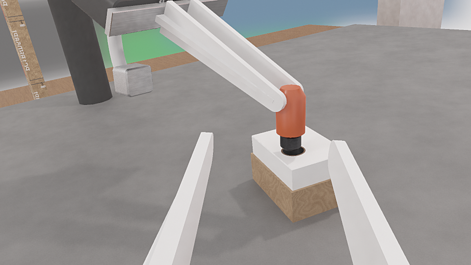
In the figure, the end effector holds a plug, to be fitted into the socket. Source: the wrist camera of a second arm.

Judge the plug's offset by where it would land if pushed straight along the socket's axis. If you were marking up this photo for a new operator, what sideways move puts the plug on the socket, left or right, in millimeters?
Right, 1.9 mm

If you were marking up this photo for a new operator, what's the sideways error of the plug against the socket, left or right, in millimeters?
Left, 1.9 mm

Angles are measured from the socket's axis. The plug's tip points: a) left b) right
a

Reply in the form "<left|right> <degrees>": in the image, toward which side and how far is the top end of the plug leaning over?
right 2.0

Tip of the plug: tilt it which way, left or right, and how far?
2.0° to the right

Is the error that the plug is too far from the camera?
No

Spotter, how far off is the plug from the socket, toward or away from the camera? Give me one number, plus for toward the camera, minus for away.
+3.8 mm

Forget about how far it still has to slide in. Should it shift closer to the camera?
No
